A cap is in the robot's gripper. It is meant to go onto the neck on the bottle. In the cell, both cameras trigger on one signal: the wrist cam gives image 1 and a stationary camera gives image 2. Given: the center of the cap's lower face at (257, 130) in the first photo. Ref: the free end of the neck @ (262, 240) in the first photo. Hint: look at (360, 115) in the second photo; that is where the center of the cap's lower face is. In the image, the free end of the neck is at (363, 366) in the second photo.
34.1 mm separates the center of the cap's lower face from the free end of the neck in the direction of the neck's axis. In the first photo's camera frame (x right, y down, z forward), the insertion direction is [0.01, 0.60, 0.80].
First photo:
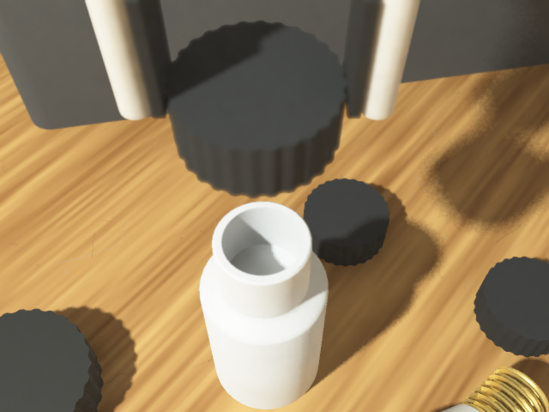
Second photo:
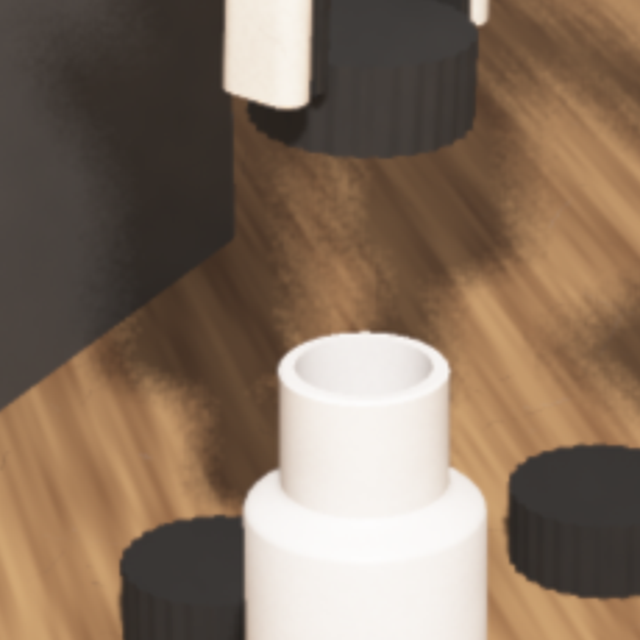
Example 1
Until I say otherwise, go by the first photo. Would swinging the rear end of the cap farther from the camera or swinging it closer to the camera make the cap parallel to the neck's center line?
farther
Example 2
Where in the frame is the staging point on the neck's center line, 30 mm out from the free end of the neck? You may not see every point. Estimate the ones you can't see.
(258, 147)
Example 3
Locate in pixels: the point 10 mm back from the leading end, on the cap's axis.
(256, 88)
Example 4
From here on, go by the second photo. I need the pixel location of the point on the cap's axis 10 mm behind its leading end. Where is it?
(363, 40)
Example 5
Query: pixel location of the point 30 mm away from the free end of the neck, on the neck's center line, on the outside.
(361, 146)
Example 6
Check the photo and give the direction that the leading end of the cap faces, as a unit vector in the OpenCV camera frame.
[-0.02, 0.95, 0.30]
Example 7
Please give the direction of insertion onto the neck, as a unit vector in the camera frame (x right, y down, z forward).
[0.02, 0.96, 0.28]
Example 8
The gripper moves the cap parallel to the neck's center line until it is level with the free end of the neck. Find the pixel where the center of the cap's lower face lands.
(363, 366)
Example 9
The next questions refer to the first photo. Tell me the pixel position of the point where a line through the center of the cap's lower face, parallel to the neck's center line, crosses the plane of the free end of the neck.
(262, 239)
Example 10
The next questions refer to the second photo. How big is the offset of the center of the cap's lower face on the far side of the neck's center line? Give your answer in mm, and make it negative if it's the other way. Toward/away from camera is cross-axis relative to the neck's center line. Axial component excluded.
0
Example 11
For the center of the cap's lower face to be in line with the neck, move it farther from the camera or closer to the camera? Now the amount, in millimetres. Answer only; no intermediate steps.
0 mm
